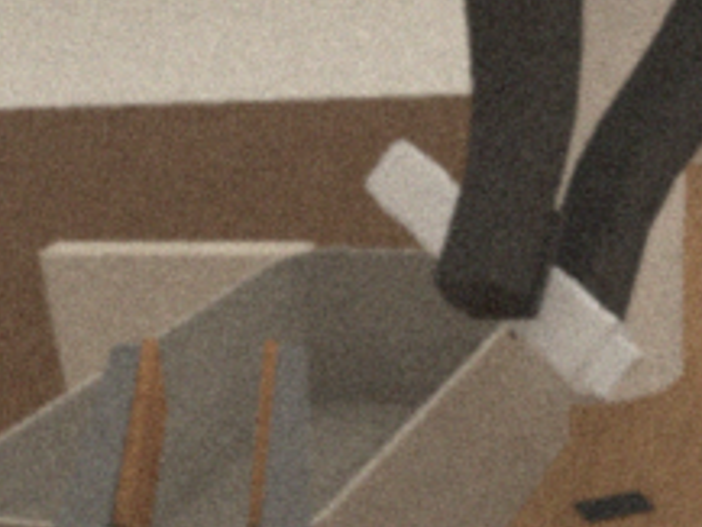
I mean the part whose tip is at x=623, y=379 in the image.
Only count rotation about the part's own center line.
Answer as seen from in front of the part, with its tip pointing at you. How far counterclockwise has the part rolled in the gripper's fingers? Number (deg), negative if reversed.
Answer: -7
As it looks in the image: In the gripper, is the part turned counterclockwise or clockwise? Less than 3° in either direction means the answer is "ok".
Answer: clockwise
